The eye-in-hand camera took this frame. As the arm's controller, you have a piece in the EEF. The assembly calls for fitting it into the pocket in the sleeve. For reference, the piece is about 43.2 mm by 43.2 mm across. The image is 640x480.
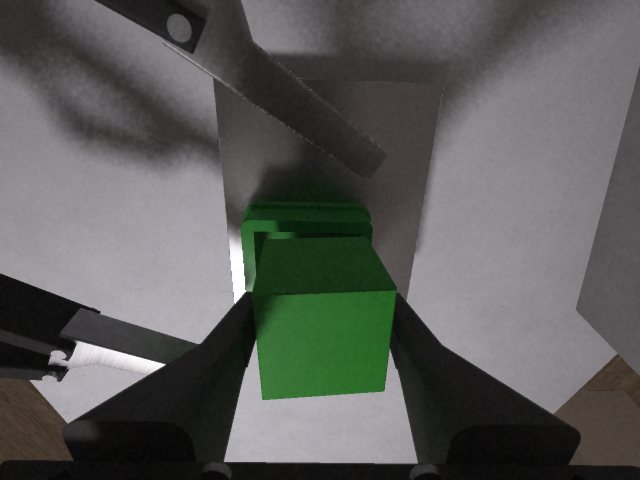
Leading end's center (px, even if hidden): (316, 281)
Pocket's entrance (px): (306, 278)
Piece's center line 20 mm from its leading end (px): (319, 308)
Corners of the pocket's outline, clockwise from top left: (253, 231), (360, 233), (352, 319), (258, 319)
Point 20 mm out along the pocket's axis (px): (306, 303)
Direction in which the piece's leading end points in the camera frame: [-0.09, -0.38, 0.92]
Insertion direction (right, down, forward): [-0.04, -0.38, 0.92]
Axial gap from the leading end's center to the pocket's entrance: 8.6 mm
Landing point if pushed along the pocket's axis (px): (316, 272)

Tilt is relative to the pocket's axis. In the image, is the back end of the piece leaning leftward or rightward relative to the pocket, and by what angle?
Rightward, 3°

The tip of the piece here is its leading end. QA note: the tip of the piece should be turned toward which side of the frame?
Right

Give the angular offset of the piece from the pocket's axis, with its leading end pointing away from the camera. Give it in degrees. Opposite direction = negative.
0

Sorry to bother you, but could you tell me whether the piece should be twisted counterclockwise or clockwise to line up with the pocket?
Clockwise

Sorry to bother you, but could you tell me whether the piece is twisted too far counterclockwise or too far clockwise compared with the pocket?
Counterclockwise

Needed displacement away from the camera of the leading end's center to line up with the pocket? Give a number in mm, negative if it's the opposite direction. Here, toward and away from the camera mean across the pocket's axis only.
+3.7

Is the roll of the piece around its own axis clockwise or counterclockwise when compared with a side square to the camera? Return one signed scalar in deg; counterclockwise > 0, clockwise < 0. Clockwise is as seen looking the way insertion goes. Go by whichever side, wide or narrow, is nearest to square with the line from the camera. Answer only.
-6

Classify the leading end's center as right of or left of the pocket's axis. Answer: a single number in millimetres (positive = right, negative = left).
+4.5

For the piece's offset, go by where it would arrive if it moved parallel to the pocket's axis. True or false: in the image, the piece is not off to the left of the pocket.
True
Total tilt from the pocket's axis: 3°
